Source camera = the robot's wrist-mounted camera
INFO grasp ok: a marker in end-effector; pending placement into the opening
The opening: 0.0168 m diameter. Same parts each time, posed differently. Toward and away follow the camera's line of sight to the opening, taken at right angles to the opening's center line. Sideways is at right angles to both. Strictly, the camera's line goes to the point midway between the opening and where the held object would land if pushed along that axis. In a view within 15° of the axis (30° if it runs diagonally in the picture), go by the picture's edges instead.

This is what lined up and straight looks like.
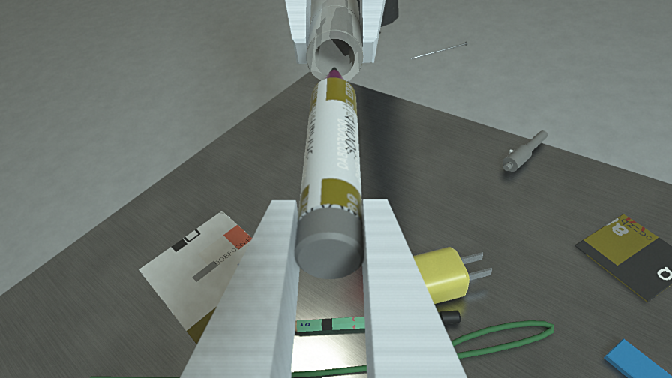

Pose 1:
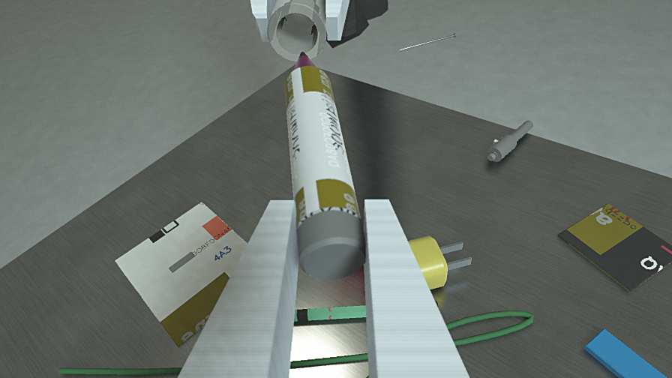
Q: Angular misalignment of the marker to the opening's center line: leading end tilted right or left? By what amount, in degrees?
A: 8.8° left
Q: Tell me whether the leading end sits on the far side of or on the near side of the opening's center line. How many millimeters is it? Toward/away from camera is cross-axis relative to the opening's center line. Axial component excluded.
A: 2.5 mm to the far side
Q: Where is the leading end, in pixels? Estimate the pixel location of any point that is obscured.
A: (302, 53)

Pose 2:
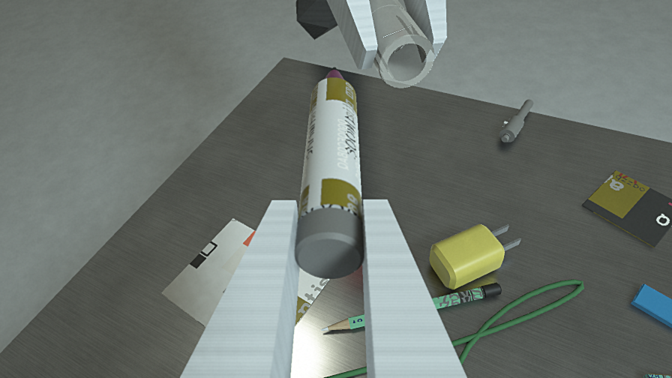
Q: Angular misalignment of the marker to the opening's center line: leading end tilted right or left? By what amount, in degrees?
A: 8.4° right
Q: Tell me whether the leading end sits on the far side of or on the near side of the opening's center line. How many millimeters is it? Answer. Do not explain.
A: 14.5 mm to the near side
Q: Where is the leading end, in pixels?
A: (334, 68)

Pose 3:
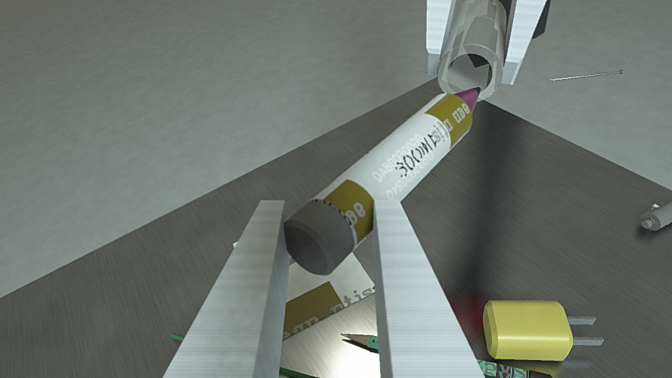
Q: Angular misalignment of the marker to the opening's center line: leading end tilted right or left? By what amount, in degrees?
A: 19.6° right
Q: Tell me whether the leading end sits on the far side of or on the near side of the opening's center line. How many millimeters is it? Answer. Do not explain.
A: 2.2 mm to the far side
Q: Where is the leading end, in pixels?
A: (478, 88)
